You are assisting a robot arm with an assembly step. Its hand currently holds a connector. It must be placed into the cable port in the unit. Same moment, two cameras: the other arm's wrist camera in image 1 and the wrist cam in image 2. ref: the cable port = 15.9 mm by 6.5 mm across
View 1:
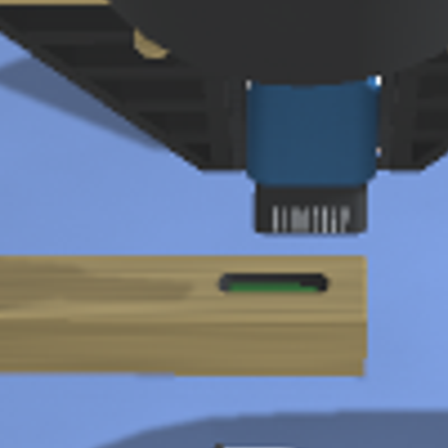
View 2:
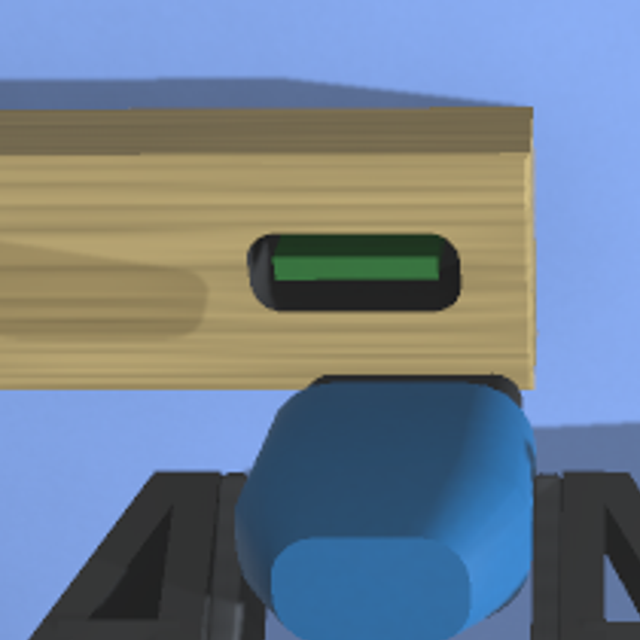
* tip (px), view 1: (310, 228)
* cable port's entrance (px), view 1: (273, 283)
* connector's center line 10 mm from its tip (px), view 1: (311, 158)
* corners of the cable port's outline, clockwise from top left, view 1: (218, 272), (330, 273), (329, 294), (216, 293)
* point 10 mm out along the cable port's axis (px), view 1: (273, 220)
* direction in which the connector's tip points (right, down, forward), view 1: [0.05, 0.91, 0.42]
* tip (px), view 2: (414, 412)
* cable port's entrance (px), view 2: (354, 273)
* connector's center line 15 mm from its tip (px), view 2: (391, 506)
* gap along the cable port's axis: 11.3 mm
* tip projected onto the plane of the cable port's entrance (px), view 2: (427, 335)
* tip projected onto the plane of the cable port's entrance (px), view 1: (309, 300)

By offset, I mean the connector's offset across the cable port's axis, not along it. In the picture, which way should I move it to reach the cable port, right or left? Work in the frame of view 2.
left

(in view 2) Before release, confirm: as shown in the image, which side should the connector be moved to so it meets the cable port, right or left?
Left

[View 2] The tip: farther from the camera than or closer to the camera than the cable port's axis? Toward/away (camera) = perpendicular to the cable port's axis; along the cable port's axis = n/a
farther

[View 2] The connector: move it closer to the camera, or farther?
Closer

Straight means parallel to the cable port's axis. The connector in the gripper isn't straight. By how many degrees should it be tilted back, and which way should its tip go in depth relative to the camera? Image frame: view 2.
8°, tip toward the camera

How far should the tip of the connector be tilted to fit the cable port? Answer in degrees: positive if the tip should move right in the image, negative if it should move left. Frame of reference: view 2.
-2°

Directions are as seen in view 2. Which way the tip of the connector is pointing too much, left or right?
It points too much to the right.

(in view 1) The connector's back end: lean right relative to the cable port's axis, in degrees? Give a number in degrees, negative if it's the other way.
0

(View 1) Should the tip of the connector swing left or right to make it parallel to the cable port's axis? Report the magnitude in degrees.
0°
